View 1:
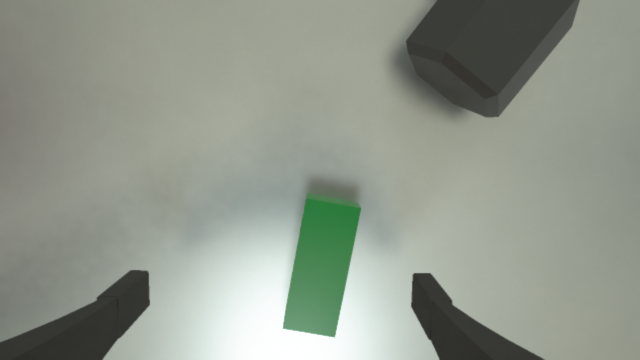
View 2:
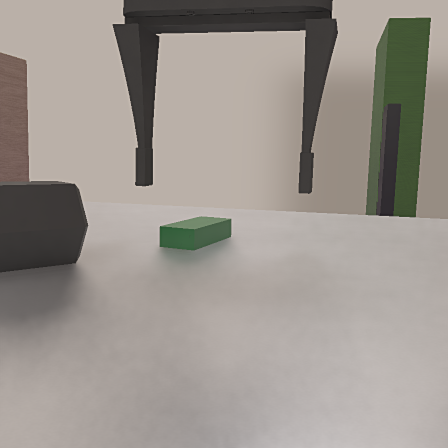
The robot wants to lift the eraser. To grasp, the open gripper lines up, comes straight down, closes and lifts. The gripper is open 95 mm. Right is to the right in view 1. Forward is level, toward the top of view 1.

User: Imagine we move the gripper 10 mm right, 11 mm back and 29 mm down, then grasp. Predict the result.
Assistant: It's held firmly, and lifts cleanly.

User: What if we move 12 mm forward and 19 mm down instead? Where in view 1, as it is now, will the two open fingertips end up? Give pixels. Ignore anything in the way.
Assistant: [166, 241] and [401, 244]

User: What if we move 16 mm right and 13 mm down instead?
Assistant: [203, 275] and [444, 277]

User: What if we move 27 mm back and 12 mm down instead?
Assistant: [164, 341] and [402, 343]

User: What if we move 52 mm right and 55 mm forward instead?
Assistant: [291, 136] and [562, 140]

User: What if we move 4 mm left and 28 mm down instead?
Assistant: [164, 263] and [386, 265]
